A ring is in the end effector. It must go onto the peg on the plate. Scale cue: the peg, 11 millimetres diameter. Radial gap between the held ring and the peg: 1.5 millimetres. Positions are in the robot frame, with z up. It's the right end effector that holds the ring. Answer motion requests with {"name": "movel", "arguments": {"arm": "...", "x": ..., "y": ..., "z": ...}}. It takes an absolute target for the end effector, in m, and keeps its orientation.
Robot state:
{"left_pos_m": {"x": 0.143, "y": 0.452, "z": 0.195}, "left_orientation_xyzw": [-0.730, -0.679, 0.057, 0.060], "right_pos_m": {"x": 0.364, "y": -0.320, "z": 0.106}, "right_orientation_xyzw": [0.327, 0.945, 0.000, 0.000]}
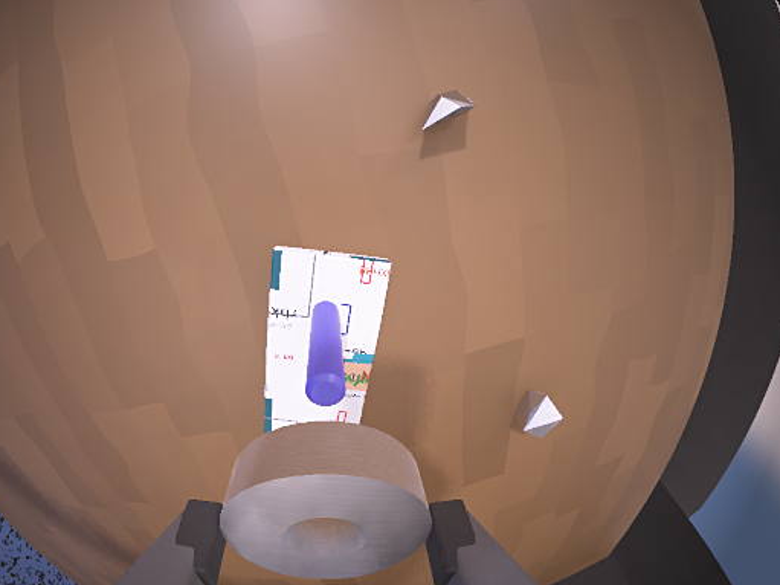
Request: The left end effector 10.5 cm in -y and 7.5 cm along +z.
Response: {"name": "movel", "arguments": {"arm": "left", "x": 0.143, "y": 0.347, "z": 0.270}}
